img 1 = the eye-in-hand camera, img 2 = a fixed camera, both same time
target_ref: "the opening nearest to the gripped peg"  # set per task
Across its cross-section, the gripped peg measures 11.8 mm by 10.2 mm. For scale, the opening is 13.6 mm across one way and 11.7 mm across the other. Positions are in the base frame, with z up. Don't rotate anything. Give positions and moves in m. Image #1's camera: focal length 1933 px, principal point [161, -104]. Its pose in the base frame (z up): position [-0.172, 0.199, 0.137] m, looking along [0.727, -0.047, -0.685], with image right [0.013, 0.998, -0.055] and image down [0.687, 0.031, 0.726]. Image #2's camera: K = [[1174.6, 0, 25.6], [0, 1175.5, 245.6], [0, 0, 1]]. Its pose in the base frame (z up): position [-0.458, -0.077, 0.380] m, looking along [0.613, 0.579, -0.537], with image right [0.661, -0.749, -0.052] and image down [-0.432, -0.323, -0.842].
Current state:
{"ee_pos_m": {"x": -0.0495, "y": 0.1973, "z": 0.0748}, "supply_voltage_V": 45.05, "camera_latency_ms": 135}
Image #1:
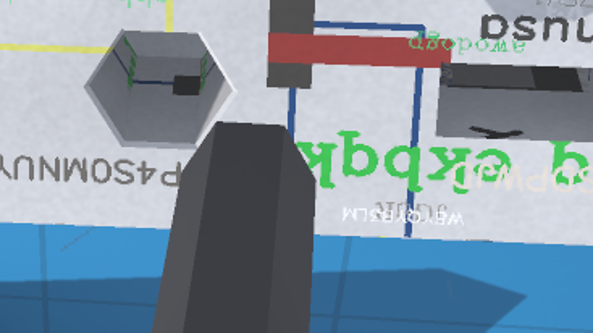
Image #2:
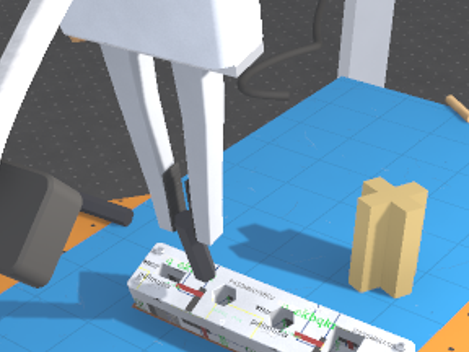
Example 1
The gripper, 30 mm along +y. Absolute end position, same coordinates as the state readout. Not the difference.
{"x": -0.0495, "y": 0.2273, "z": 0.0748}
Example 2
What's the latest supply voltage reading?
45.05 V
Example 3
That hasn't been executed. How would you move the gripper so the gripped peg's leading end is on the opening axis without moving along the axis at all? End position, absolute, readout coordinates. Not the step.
{"x": -0.0502, "y": 0.1888, "z": 0.0745}
